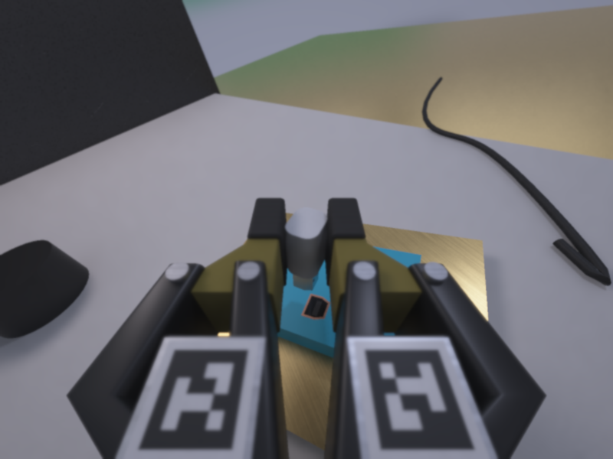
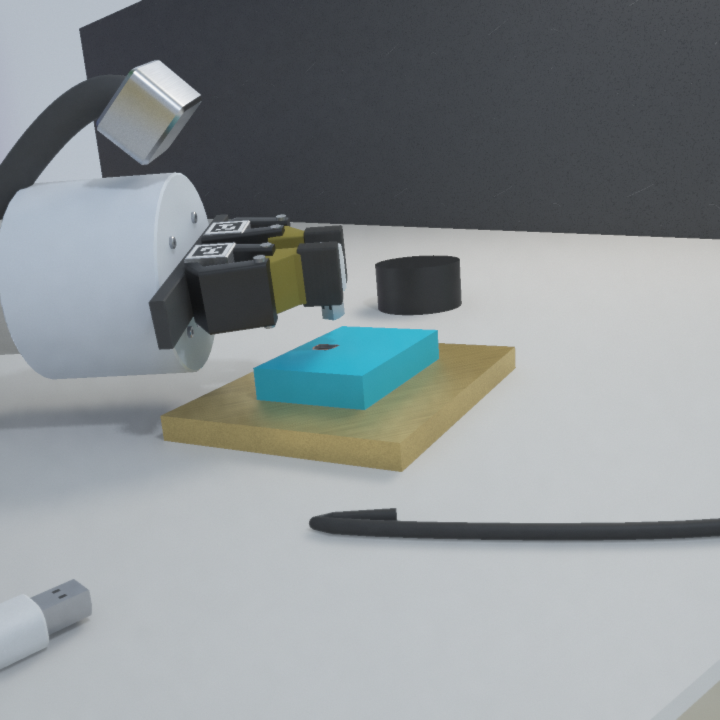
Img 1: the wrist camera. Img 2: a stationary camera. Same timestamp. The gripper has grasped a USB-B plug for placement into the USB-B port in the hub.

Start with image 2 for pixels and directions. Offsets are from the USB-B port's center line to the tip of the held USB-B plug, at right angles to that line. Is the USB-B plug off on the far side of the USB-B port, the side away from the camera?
Yes
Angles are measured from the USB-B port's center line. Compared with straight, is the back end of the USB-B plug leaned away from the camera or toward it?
Toward the camera
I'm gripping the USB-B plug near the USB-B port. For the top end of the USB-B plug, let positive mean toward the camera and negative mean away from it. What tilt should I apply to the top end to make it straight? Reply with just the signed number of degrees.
-11
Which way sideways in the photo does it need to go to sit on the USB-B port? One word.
left
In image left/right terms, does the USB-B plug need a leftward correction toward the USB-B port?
Yes
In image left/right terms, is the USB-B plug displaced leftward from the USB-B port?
No
